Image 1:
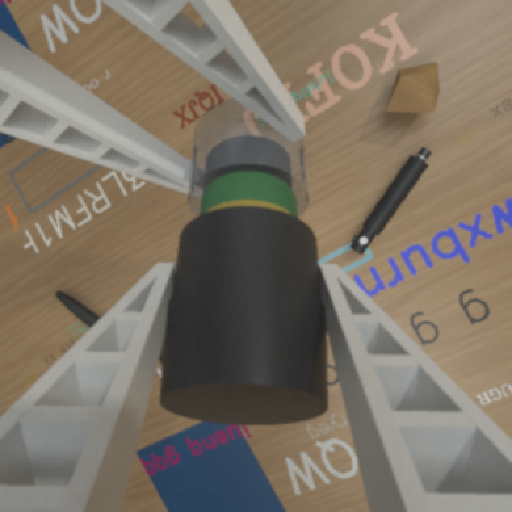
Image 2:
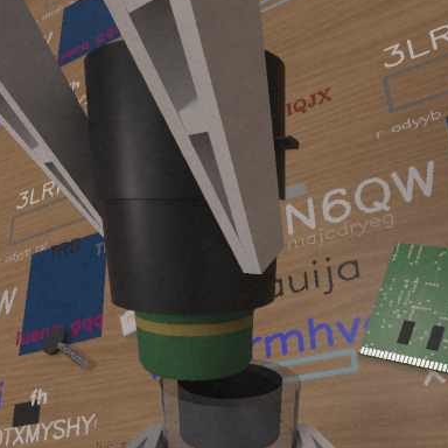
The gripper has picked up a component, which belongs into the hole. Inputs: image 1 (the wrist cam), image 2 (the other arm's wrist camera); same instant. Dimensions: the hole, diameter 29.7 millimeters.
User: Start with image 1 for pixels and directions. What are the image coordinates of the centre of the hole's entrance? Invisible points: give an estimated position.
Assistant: [248, 203]
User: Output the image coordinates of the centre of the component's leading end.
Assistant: [248, 201]
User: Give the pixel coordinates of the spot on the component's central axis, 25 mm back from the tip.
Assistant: [246, 274]
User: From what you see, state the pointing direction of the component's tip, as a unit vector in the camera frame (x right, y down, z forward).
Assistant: [0.04, -0.84, 0.55]
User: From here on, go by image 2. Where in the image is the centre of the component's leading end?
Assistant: [196, 360]
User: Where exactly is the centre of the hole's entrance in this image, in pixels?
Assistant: [229, 378]
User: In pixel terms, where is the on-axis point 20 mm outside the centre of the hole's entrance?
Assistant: [230, 307]
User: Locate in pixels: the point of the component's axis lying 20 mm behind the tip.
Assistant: [193, 280]
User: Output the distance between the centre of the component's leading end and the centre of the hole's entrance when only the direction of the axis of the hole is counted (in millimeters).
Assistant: 8.0
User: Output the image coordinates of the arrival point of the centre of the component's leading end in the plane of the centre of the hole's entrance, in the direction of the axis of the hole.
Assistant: [197, 389]
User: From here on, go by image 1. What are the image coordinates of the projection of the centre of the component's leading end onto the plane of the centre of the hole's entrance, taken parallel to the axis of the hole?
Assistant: [249, 180]
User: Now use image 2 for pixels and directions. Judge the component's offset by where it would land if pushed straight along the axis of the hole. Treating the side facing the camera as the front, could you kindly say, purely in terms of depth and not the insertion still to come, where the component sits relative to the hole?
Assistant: In front of it
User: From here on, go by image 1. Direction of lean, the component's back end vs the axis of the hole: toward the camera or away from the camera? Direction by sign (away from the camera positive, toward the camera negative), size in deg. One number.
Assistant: -1
